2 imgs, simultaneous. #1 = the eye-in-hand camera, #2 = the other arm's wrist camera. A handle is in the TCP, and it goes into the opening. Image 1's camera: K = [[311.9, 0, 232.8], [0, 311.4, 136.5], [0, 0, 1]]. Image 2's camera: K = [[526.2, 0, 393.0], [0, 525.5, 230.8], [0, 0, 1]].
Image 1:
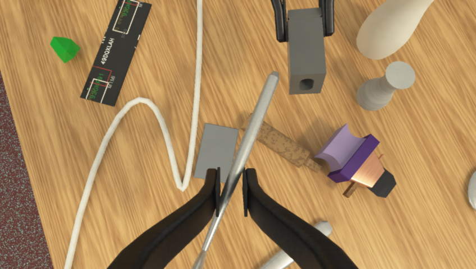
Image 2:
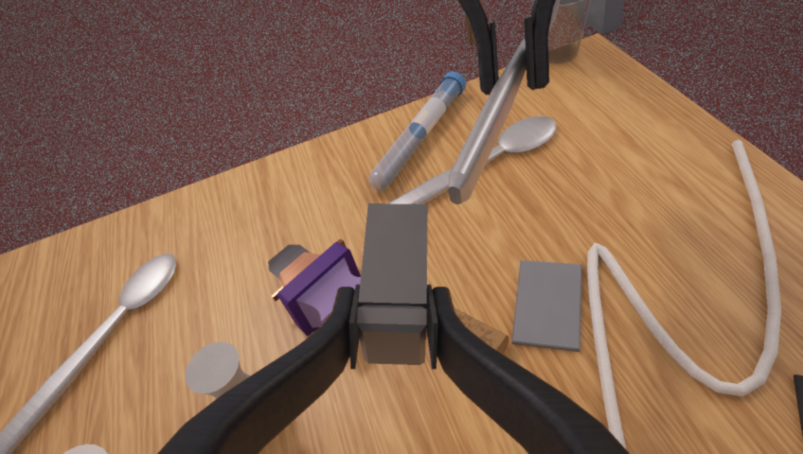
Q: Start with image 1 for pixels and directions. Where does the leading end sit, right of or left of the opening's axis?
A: Left
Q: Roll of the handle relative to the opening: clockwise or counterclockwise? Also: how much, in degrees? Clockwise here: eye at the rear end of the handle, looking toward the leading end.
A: Clockwise, 8°
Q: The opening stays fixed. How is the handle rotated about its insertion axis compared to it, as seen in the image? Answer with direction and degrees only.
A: clockwise 8 degrees
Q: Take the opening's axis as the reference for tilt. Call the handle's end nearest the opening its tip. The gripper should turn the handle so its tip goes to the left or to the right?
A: So the tip goes to the left.
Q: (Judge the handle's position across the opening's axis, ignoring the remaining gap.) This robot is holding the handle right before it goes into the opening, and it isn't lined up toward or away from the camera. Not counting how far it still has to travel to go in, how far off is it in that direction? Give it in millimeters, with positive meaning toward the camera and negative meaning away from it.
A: +17.5 mm
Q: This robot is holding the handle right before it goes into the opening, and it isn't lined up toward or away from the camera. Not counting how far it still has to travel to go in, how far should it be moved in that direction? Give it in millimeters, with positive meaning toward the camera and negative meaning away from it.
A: -17.5 mm
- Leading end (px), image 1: (275, 74)
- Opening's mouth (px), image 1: (306, 84)
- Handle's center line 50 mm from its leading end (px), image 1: (241, 158)
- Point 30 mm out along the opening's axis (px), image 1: (309, 133)
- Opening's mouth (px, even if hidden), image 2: (399, 228)
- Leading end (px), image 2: (455, 195)
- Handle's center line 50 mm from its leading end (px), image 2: (502, 98)
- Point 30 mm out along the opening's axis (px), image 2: (402, 163)
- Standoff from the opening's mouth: 1.0 mm
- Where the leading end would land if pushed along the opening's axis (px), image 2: (455, 198)
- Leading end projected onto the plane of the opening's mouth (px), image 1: (274, 73)
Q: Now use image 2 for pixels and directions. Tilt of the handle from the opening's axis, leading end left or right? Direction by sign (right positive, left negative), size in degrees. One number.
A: -21
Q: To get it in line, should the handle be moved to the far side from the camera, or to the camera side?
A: To the far side from the camera, 16.4 mm.
